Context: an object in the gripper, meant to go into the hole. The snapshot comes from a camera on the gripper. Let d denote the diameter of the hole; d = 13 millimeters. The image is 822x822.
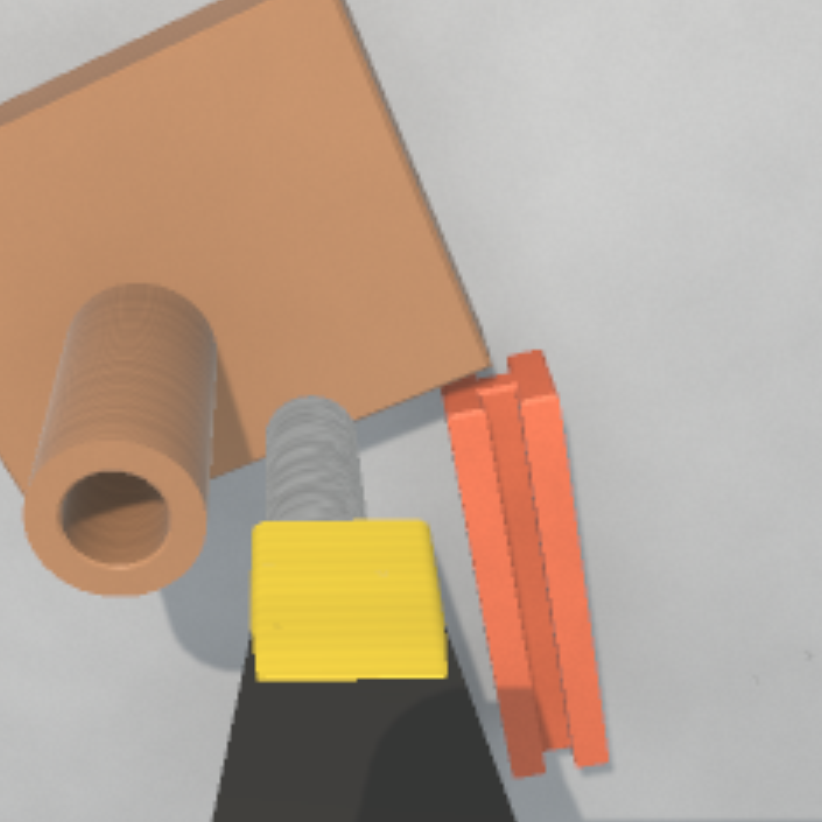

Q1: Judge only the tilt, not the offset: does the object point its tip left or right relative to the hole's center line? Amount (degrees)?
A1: 0.2 deg right
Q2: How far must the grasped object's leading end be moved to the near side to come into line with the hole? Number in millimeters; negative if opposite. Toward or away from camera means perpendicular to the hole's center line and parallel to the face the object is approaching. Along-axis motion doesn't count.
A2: -14.0
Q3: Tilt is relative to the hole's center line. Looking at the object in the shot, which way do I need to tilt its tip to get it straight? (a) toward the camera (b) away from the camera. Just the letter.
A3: a
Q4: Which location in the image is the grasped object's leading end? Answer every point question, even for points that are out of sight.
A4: [310, 434]
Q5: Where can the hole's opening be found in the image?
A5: [115, 521]
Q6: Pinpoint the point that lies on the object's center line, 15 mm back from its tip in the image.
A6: [314, 493]
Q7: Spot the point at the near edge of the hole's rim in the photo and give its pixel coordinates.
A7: [116, 473]
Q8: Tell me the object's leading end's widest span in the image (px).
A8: 72
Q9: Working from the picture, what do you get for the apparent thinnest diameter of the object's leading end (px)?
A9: 65
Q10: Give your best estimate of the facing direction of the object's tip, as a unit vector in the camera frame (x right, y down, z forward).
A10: [-0.01, -0.49, 0.87]
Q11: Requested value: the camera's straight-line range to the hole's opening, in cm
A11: 18.6 cm
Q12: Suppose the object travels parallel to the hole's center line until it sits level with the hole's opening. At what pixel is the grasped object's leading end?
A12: [310, 428]
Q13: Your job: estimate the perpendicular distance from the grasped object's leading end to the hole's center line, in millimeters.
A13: 26.0
